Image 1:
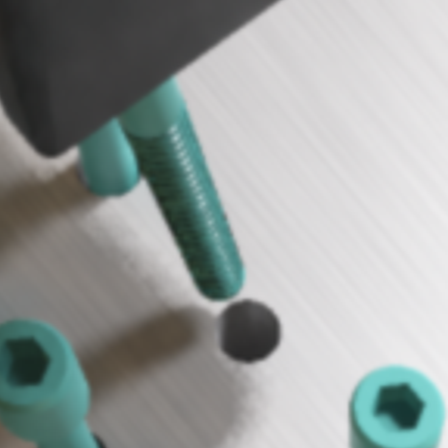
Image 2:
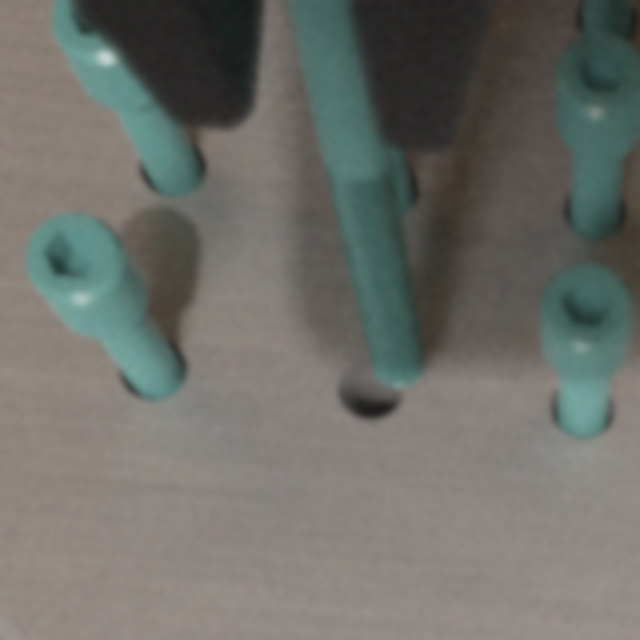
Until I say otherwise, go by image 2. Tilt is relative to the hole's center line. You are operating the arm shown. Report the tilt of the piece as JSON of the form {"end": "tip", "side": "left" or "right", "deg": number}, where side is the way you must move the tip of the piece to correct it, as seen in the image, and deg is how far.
{"end": "tip", "side": "right", "deg": 4}
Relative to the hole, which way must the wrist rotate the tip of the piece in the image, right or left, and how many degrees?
Right, 4 degrees
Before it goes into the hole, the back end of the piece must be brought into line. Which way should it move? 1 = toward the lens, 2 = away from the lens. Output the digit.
1
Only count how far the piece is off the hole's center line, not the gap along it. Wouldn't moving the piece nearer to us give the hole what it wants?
No
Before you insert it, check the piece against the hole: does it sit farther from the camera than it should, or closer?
Closer
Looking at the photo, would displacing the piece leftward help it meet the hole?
Yes
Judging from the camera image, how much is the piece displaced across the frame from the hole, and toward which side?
2.5 mm toward the right
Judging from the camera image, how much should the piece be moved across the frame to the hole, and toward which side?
2.5 mm toward the left
